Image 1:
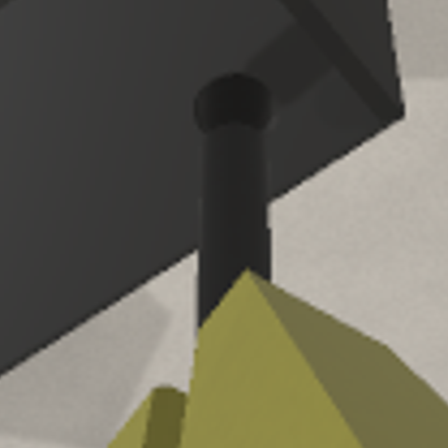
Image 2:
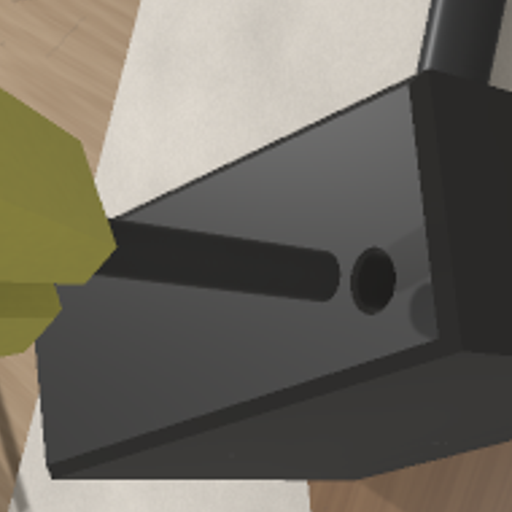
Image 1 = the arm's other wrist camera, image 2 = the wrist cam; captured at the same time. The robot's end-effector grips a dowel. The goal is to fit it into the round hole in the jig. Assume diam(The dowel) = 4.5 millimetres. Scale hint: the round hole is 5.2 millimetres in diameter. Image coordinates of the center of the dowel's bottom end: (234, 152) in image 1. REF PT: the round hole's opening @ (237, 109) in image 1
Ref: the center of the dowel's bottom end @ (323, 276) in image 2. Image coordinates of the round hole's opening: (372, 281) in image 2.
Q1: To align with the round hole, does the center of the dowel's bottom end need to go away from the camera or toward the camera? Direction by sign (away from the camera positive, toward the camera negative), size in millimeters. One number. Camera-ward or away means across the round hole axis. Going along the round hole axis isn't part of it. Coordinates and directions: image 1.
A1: -0.3
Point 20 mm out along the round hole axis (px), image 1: (238, 275)
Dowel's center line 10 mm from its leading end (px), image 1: (234, 234)
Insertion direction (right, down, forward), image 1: [-0.05, -0.43, 0.90]
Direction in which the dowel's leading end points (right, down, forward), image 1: [-0.05, -0.42, 0.90]
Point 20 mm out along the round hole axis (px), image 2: (177, 255)
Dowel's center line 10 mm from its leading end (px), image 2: (225, 263)
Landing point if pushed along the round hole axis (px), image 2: (370, 282)
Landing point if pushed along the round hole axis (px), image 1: (234, 112)
